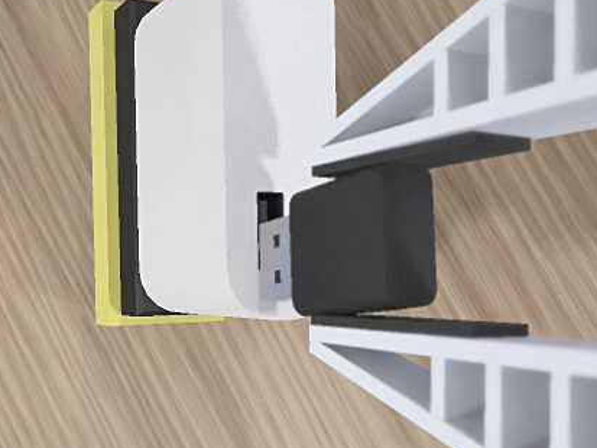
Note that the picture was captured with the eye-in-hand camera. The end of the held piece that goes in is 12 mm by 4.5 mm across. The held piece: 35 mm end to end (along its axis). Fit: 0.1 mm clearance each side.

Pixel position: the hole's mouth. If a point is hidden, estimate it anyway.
(271, 231)
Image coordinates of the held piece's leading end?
(272, 263)
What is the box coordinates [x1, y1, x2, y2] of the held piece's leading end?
[258, 224, 286, 302]
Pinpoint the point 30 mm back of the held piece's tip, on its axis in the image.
(386, 238)
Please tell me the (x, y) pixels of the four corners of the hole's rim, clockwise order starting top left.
(256, 191), (283, 192), (285, 270), (258, 271)
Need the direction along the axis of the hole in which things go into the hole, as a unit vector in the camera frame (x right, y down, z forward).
[-0.49, -0.01, 0.87]
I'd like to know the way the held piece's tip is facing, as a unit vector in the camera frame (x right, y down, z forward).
[-0.49, 0.07, 0.87]
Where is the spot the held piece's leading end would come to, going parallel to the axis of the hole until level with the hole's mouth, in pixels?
(270, 263)
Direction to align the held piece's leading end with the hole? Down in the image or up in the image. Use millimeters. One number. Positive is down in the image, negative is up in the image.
-4.9
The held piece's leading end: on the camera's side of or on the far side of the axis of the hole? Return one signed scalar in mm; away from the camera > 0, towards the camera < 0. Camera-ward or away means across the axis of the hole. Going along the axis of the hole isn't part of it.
-0.5
